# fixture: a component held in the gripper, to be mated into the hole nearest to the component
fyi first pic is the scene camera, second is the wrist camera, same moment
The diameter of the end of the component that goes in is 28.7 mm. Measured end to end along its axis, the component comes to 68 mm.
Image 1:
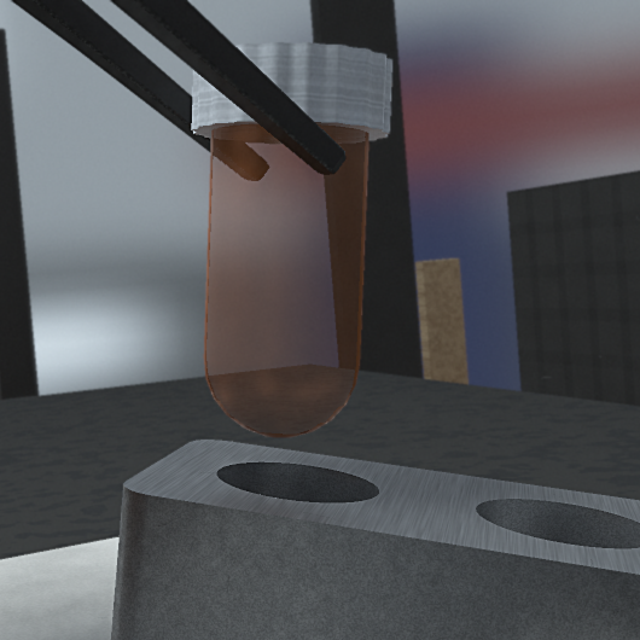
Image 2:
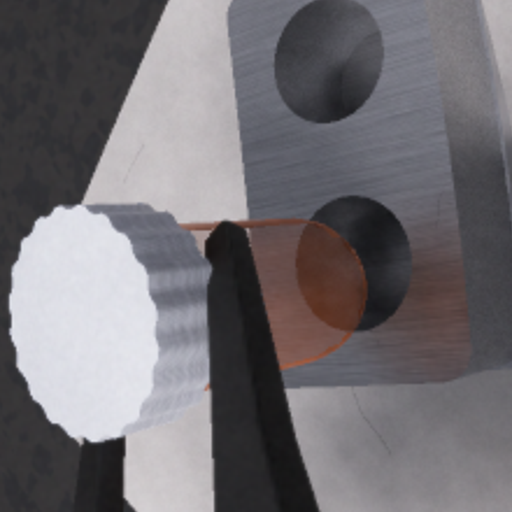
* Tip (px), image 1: (278, 435)
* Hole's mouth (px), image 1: (297, 481)
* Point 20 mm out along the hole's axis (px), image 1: (307, 374)
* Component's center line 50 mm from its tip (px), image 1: (288, 163)
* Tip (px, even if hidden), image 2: (333, 284)
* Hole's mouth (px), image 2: (351, 263)
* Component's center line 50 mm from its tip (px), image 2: (163, 311)
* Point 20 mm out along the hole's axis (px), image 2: (299, 263)
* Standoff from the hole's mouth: 7.9 mm
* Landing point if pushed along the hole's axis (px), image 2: (352, 283)
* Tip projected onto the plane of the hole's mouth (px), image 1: (274, 477)
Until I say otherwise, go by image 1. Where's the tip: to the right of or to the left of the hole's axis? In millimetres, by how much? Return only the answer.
Left, 4.3 mm
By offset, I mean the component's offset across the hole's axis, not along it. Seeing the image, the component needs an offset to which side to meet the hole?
The right
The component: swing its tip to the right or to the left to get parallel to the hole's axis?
Left
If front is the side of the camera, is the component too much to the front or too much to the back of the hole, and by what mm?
Too much to the back, 1.0 mm.
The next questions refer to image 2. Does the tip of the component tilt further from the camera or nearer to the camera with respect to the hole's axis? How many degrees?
Nearer, 2°
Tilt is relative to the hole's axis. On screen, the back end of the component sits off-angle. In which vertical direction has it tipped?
Down
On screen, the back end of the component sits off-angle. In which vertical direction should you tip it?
Up
